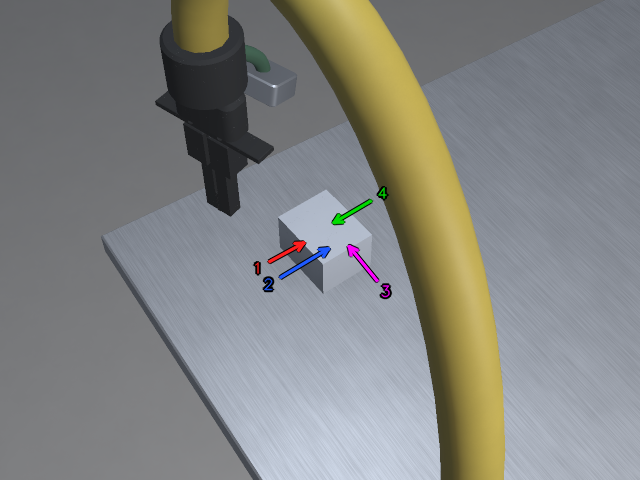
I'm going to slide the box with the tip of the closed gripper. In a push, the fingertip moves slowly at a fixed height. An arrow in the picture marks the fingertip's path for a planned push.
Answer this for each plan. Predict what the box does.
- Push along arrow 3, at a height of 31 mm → It slides, and turns counterclockwise by about 15° (seen from above).
